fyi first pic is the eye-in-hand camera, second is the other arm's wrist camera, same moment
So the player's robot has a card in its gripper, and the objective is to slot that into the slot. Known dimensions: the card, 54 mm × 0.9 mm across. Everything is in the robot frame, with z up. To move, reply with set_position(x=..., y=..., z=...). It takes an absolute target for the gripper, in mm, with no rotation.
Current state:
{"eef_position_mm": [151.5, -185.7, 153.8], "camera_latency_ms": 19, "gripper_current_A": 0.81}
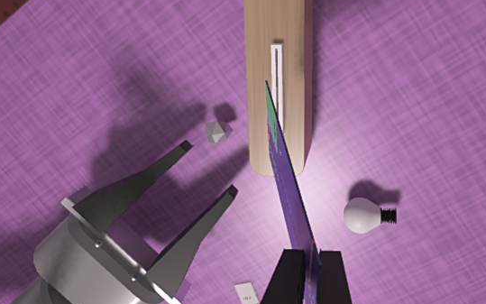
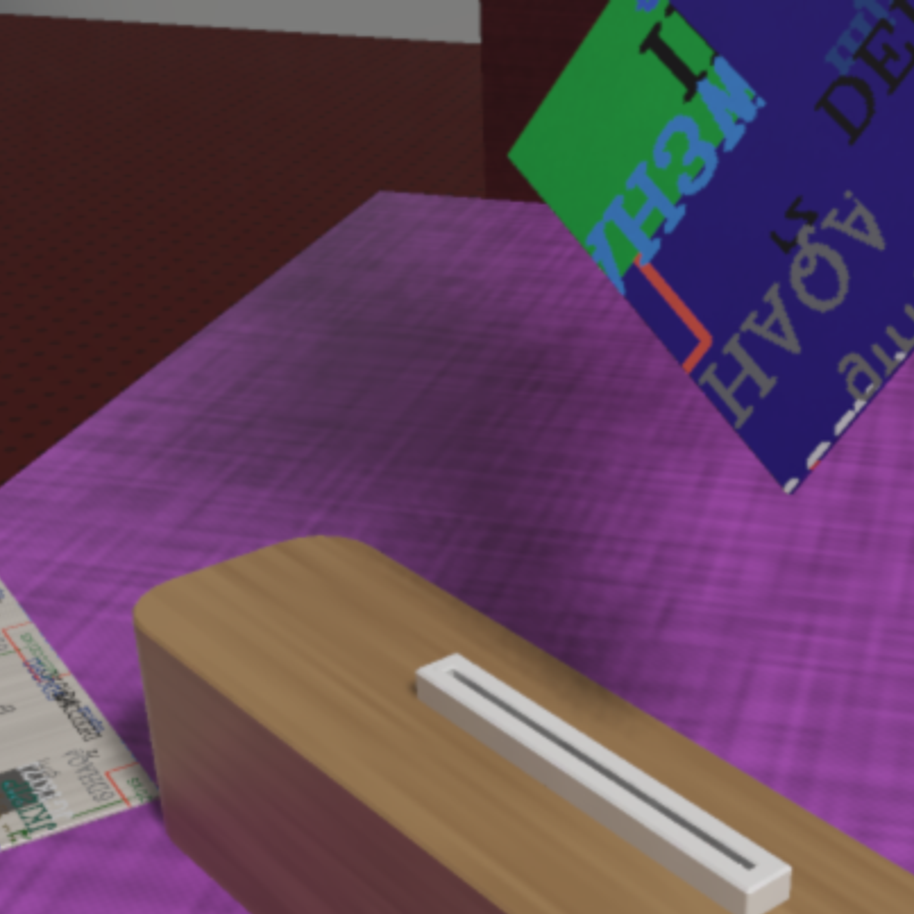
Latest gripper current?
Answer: 0.81 A
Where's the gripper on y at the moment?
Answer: -185.7 mm
